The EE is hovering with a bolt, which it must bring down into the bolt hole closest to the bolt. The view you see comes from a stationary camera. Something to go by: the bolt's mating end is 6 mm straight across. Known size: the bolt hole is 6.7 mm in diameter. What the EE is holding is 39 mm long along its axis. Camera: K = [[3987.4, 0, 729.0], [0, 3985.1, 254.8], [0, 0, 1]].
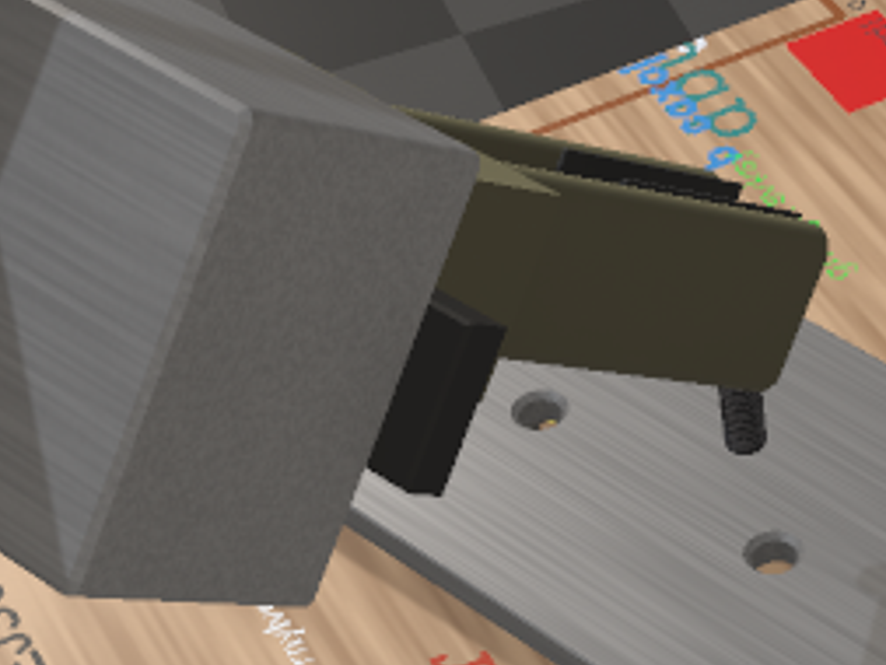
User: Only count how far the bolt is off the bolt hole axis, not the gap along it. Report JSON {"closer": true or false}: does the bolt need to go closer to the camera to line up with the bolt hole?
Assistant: {"closer": false}

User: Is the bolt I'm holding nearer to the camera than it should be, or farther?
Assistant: It's nearer than it should be.

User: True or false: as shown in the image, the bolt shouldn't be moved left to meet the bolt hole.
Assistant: True

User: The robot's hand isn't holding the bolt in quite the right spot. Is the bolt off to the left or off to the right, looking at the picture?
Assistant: It's off to the left.
